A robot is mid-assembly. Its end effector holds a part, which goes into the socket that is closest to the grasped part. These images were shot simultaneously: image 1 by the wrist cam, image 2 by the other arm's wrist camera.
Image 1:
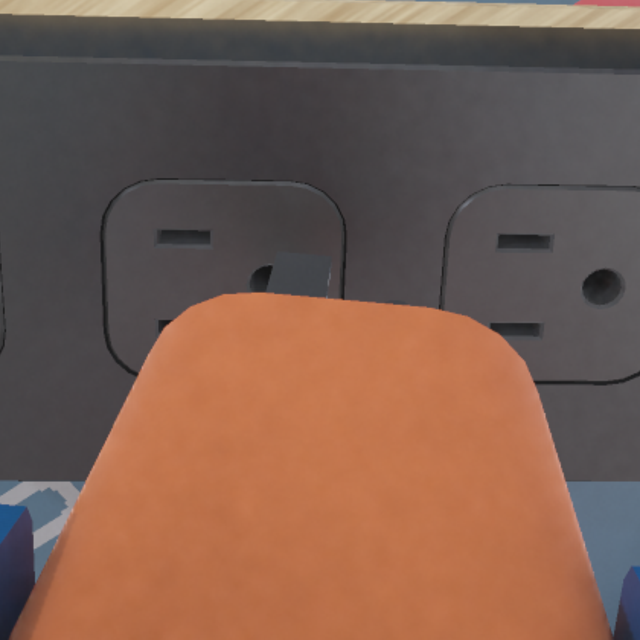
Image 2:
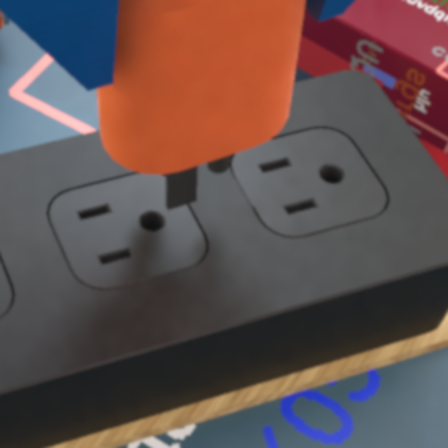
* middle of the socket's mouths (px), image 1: (223, 284)
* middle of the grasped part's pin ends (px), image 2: (192, 174)
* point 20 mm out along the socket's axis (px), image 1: (212, 376)
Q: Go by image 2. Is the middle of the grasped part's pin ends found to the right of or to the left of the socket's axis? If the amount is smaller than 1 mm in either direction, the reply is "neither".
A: right
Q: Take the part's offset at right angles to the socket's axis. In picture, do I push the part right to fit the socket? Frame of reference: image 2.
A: No
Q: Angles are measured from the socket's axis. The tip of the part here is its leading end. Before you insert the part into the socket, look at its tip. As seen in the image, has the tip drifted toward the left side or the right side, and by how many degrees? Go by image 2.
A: The right side, 6 degrees
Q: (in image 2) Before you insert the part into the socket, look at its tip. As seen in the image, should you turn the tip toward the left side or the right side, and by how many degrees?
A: The left side, 6 degrees
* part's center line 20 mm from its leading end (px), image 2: (194, 110)
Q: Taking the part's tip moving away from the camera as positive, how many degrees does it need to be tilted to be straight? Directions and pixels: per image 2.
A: -4°
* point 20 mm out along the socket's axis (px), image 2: (135, 165)
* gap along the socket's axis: 9.9 mm
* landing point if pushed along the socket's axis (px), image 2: (186, 204)
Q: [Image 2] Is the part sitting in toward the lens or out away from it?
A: out
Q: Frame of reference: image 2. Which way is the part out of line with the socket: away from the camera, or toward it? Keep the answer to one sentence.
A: It is out of line away from the camera.
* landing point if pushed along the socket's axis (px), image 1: (338, 272)
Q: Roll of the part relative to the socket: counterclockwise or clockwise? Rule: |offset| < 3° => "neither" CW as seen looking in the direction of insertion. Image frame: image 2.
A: neither
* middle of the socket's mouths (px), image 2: (126, 227)
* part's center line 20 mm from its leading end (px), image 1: (336, 421)
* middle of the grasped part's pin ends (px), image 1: (345, 311)
